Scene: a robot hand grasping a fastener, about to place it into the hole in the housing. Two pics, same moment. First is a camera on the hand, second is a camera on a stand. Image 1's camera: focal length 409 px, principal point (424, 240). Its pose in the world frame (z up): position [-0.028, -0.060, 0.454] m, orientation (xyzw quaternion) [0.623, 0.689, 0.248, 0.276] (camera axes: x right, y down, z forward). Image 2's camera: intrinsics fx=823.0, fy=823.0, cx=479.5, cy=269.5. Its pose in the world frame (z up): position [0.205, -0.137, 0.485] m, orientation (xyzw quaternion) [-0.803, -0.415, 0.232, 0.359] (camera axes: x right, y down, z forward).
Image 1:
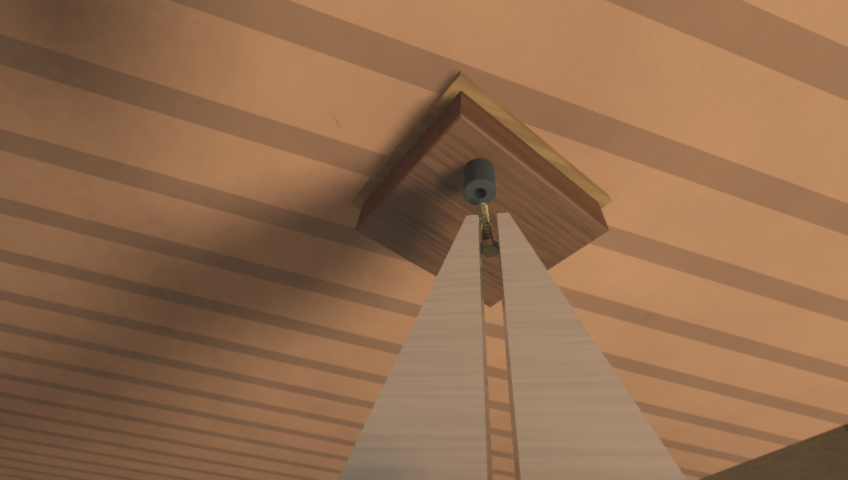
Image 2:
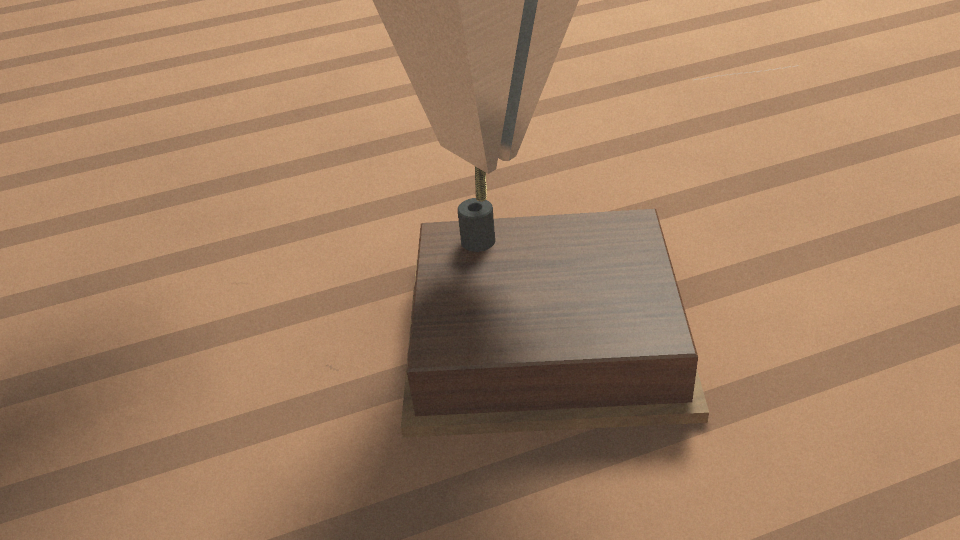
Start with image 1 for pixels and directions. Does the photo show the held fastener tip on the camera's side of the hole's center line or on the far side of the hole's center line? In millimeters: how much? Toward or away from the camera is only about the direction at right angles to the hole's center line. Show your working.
Image 1: tip at (482, 206), hole at (479, 193)
Image 2: tip at (481, 198), hole at (474, 207)
Let g be the gap along the axis, d the offset away from image 1's camera, and s the offset to the right in image 1
s ≈ 0.6 mm
In image 1 it looks 3.8 mm out along the axis: 0.6 g + 0.8 d = 3.8
In image 2 it looks 2.1 mm out along the axis: 0.82 g - 0.43 d + 0.38 s = 2.1
Solving: g = 3.4 mm, d = 2.2 mm
Answer: far side, 2.2 mm
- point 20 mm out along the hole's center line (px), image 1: (481, 239)
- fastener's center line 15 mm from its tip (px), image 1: (488, 241)
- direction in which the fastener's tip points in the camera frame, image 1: [0.00, -0.68, 0.73]
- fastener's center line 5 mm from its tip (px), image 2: (480, 182)
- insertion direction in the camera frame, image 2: [0.08, 0.77, 0.63]
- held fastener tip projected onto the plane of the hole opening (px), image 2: (482, 209)
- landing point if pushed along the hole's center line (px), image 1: (481, 199)
